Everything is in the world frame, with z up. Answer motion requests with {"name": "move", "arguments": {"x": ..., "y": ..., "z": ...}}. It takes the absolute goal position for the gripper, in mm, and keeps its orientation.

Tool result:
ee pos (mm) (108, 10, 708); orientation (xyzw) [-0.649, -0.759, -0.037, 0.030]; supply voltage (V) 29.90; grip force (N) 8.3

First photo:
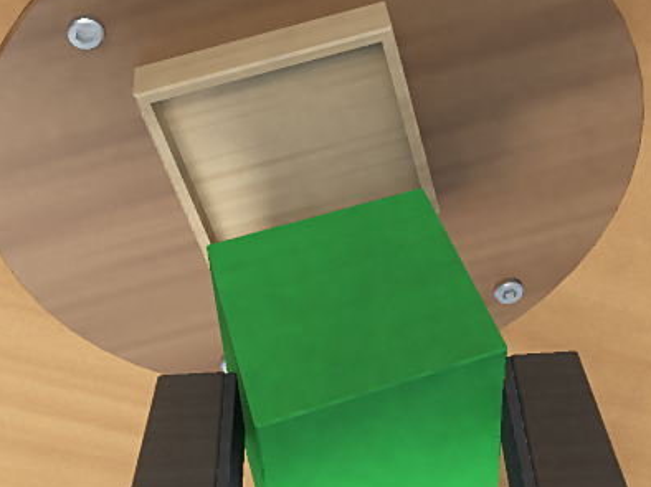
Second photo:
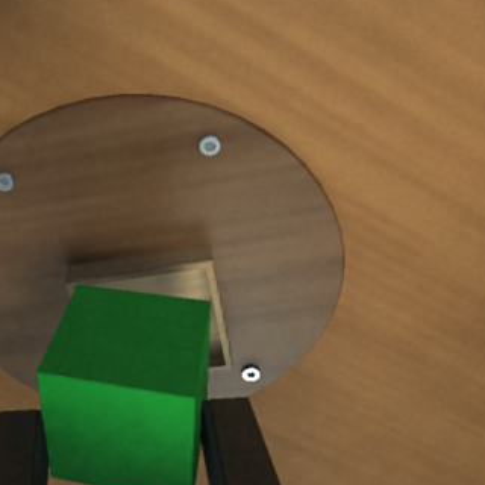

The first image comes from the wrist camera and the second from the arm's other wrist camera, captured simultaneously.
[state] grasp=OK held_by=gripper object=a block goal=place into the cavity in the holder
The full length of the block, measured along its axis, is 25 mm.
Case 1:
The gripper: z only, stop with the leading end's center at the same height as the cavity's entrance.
{"name": "move", "arguments": {"x": 108, "y": 10, "z": 694}}
